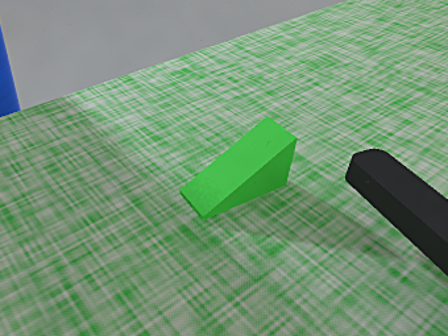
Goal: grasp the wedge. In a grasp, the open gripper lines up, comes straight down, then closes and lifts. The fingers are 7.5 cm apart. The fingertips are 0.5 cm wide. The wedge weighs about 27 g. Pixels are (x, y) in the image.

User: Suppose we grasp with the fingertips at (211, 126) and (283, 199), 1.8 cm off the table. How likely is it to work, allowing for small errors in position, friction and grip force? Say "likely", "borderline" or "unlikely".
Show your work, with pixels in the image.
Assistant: Way in: clear.
The fingers overlap it by 0.8 cm from their tips.
Width at the pads: 2.4 cm
Once gripped, the pads press on it head-on.
Weight: about 27 g
Center of mass: (247, 169), 0.1 cm horizontally from the middle of where it's gripped
The pads can hold that.
Answer: likely
